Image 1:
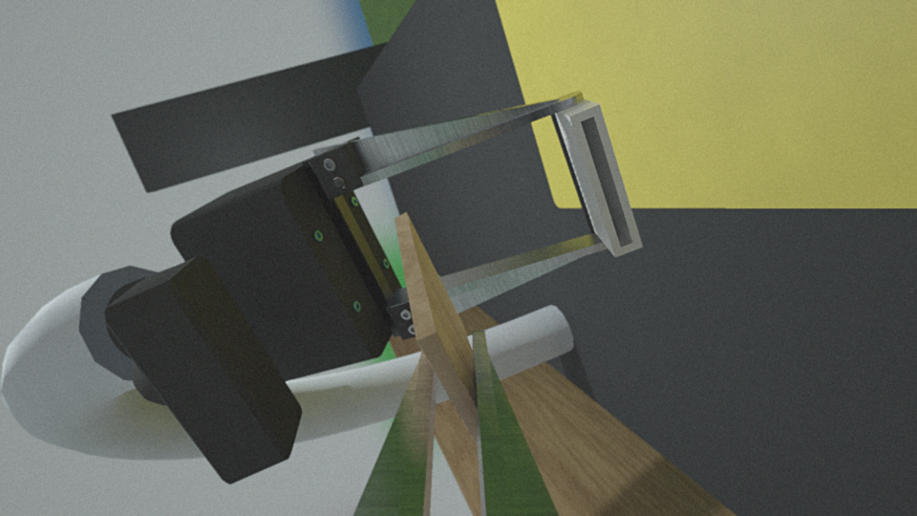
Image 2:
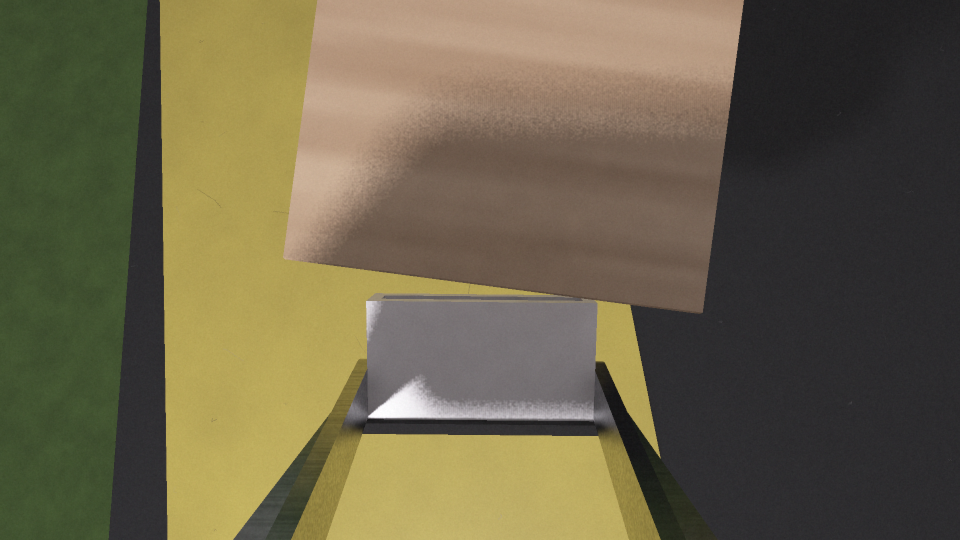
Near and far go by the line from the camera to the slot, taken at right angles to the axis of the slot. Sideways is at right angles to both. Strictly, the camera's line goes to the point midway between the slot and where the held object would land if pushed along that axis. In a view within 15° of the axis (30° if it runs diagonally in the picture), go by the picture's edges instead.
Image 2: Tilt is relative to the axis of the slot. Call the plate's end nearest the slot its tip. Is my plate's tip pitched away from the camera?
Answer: No.

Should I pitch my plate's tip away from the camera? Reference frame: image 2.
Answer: Yes.

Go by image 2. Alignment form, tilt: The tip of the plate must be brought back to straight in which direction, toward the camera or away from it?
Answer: The tip must be brought back 7° away from the camera.

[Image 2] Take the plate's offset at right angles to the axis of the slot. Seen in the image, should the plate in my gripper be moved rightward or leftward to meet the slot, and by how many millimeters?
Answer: Leftward, 1.8 mm

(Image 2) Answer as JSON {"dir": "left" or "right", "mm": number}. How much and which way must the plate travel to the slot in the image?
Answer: {"dir": "left", "mm": 1.8}

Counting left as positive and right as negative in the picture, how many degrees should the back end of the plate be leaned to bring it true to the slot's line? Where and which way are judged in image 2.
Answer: 7°

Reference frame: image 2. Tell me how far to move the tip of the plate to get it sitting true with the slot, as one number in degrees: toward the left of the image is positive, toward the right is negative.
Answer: -7°

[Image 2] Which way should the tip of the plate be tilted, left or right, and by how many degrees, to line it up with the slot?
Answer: Right, 7 degrees

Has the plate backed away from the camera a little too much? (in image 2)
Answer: No

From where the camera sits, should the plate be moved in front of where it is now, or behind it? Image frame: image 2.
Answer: behind

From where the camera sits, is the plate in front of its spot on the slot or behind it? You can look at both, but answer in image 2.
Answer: in front
